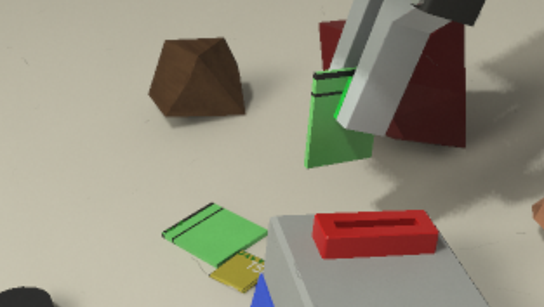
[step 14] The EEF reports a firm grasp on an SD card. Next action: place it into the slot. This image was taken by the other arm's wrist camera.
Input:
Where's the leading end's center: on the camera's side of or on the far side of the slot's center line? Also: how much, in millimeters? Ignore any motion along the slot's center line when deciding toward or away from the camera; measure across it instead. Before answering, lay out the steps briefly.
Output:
Leading end at (338, 162), slot at (377, 222)
Gap along the axis ≈ 4.5 mm
Pushed straight in, it lands at (336, 174)
Its miss has a component of 41.3 px away from the camera
Scale that way ≈ 1.59 px/mm
Offset = 41.3 / 1.59 = 26.0 mm
Final answer: Far side, 26.0 mm
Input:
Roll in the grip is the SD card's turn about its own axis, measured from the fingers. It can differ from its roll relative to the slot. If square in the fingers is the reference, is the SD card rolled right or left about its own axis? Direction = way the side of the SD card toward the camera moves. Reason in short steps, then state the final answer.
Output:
Across its leading end, its midline runs from (305, 167) to (369, 156)
Square in the fingers, that would run from (304, 166) to (371, 157)
So it's rolled about 5° right
Final answer: Right
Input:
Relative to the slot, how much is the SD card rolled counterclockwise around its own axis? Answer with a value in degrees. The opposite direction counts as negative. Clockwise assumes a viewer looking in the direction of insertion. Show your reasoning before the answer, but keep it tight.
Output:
Across its leading end, its midline runs from (305, 167) to (369, 156)
Matched to the slot, that would run from (301, 163) to (373, 160)
So it's rolled about 15° counterclockwise
Final answer: +15
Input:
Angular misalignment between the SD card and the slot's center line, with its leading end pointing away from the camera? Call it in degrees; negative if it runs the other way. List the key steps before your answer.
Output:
If it were straight, the SD card would be seen about 63° from end-on
It's seen about 64° from end-on
Its rear end leans 64 - 63 = 1° away from the camera, so its leading end points towards the camera
Final answer: -1
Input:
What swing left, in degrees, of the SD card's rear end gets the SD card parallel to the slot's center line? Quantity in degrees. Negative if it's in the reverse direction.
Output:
-1
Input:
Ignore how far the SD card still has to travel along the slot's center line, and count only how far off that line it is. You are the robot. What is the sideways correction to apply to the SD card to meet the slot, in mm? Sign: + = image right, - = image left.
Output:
+14.6 mm
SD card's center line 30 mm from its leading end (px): (348, 75)
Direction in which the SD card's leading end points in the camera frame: [-0.11, 0.92, 0.37]
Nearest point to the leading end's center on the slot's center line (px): (379, 209)
